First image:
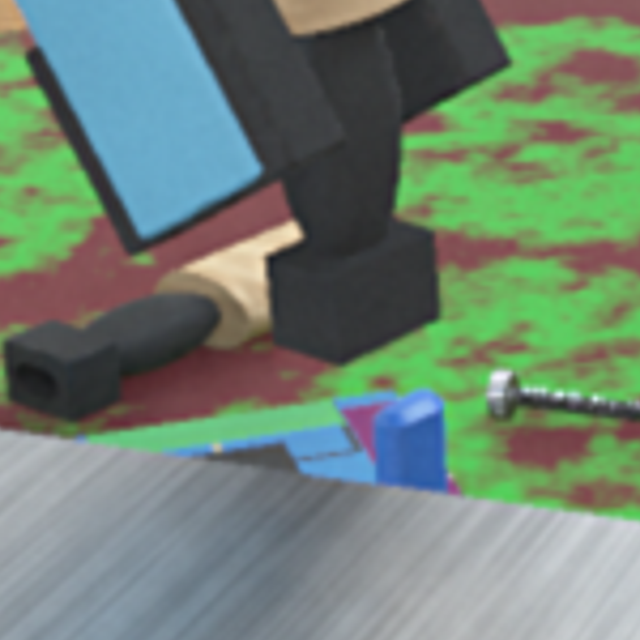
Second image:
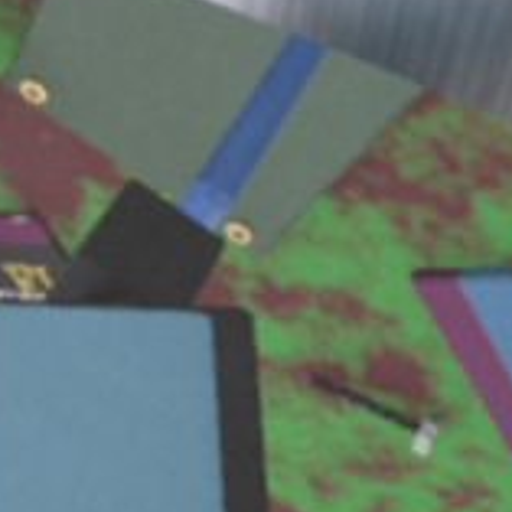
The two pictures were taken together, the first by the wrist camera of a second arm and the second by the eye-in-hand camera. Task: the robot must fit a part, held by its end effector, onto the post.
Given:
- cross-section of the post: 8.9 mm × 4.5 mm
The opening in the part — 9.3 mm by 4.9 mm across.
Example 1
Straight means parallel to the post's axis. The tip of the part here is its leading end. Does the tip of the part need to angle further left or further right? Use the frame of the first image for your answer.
Further left
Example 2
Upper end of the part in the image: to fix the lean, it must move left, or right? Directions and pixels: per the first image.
right
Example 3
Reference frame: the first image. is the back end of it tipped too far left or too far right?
left
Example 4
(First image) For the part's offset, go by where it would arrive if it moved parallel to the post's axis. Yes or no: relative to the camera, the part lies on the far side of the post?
No
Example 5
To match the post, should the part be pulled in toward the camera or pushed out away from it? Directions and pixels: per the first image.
Pushed out
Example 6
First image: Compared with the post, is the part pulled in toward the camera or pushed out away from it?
Pulled in
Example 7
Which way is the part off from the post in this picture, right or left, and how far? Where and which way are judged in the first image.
Left, 4.7 mm
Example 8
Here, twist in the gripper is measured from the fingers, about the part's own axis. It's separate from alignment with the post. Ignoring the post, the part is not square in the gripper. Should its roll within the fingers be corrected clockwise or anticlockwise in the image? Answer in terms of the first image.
Anticlockwise
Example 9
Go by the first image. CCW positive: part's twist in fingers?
-11°
